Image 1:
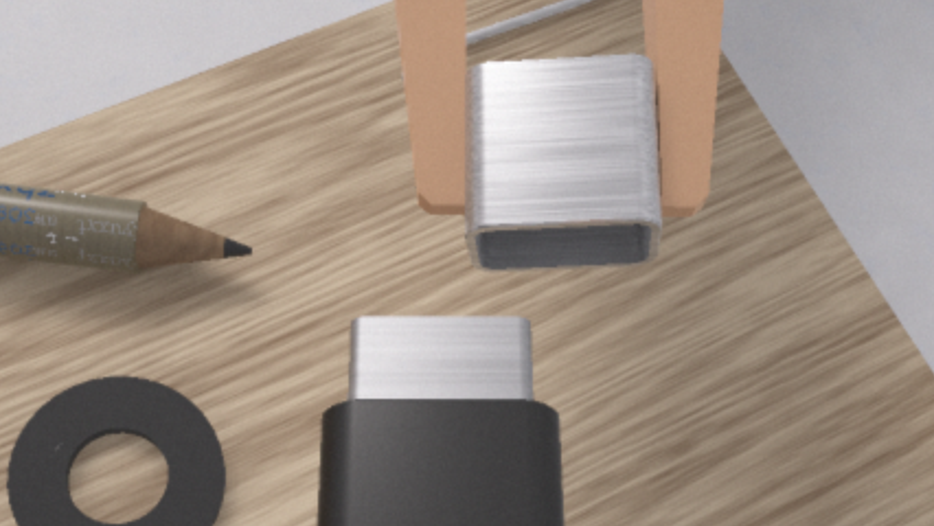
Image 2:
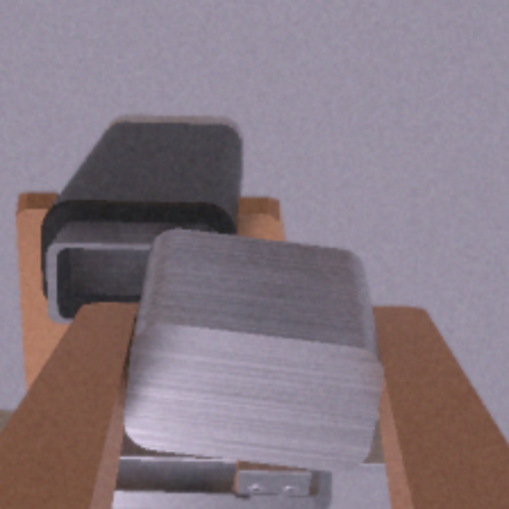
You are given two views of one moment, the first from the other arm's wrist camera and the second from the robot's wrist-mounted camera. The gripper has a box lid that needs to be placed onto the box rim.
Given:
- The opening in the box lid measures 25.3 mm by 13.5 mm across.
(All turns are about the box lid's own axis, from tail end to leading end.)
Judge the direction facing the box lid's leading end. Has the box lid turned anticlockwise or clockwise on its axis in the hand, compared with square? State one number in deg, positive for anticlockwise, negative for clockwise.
7.2
